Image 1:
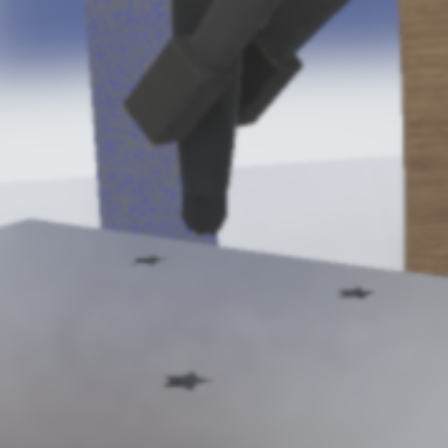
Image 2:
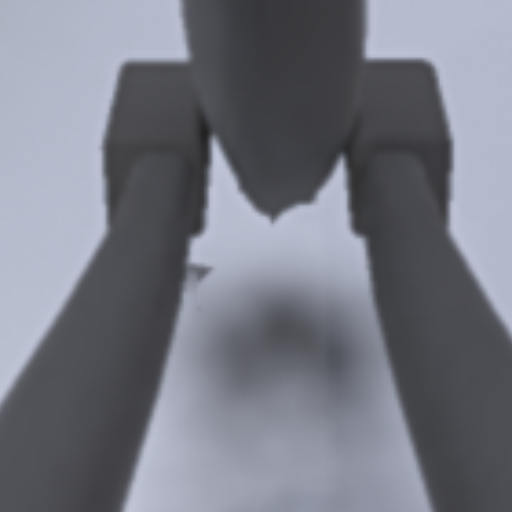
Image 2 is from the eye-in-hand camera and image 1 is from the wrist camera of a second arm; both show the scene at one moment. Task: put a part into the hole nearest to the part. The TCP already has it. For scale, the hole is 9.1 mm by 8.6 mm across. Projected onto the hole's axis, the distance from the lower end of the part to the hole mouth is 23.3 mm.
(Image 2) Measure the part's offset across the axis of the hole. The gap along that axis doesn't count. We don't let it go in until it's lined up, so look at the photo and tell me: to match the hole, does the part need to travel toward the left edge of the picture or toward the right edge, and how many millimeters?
Toward the left edge, 12.9 mm
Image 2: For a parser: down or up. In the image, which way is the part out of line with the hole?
up
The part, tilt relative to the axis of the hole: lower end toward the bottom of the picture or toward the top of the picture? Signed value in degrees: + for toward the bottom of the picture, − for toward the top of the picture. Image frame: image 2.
-5
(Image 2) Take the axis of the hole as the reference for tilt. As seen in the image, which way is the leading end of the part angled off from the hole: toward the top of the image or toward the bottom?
top
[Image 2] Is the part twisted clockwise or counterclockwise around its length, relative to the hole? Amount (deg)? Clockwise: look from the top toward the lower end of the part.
26 degrees counterclockwise
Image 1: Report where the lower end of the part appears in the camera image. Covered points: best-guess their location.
(205, 231)
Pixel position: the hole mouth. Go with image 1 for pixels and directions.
(184, 381)
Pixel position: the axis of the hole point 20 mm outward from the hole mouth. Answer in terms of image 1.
(178, 270)
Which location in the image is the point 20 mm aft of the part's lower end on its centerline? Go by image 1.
(206, 121)
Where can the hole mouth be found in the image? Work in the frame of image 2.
(176, 279)
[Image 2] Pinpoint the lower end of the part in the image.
(279, 190)
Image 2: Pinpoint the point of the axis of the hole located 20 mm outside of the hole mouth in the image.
(161, 237)
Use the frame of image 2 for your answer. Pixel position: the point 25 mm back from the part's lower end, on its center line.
(277, 130)
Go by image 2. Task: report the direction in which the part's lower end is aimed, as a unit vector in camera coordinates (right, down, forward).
[0.02, 0.24, 0.97]
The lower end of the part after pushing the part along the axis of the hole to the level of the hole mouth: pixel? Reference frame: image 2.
(281, 245)
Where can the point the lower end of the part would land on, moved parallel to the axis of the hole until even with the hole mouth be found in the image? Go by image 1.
(210, 354)
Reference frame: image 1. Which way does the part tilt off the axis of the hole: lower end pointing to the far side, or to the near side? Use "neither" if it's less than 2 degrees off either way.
Far side
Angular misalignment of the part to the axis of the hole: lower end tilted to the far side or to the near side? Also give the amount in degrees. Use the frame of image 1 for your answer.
3 degrees to the far side
